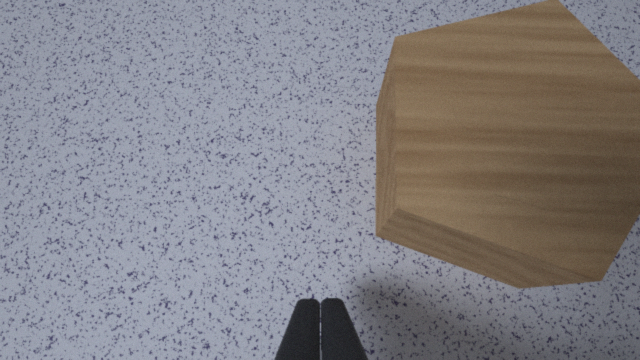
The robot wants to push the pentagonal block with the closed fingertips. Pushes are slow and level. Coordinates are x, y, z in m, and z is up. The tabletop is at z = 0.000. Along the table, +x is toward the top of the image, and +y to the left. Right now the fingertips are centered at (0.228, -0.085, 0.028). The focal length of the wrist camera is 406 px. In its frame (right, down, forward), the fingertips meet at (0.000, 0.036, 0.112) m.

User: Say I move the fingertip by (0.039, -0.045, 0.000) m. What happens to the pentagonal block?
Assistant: It slides along with almost no turn.
